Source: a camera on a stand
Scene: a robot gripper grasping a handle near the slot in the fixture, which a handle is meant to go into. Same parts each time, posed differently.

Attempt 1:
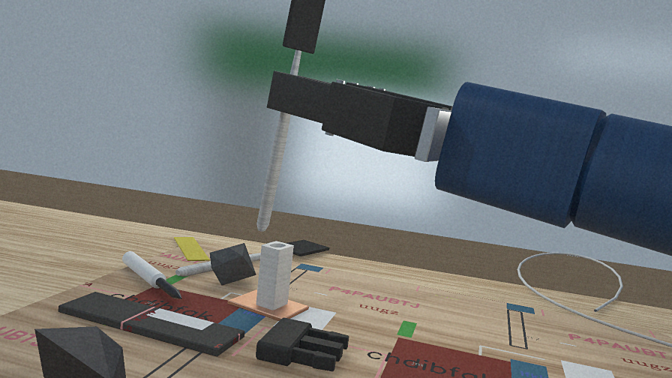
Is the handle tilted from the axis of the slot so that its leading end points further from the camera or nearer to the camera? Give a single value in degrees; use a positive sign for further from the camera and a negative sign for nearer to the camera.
5
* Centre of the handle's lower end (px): (261, 230)

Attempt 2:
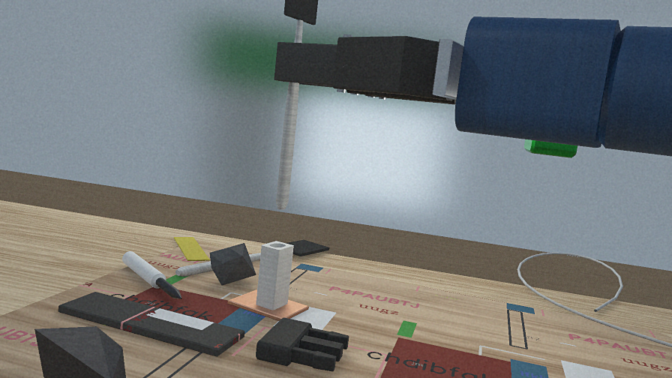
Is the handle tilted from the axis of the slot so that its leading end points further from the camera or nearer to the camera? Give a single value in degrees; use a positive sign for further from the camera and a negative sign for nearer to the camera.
0
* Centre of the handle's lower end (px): (281, 208)
